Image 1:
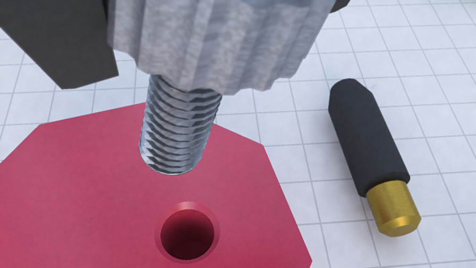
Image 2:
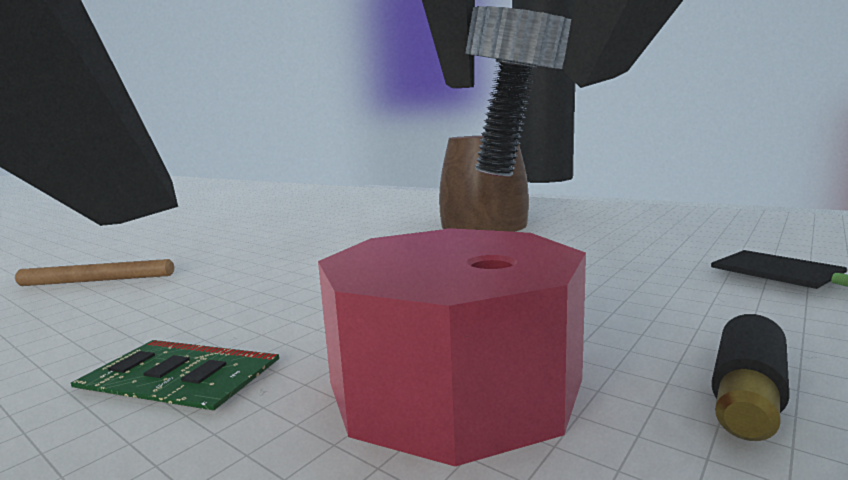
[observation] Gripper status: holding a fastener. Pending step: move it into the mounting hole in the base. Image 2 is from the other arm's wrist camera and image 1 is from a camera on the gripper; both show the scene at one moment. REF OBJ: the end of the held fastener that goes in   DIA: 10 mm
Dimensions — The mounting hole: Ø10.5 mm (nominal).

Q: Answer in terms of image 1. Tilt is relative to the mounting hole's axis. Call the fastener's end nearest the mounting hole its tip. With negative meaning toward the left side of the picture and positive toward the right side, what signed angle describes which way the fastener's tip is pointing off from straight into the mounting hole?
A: -13.4°
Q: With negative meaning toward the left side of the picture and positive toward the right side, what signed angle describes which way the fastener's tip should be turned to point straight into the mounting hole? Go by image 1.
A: +13.4°
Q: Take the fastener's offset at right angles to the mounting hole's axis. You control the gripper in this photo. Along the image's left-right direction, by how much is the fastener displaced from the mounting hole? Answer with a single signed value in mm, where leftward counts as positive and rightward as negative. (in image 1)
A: +0.8 mm
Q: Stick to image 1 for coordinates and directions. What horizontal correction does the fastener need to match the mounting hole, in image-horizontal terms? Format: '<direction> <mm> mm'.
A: right 0.8 mm
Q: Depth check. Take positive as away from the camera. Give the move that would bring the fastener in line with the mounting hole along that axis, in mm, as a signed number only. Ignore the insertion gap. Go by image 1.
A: -4.2
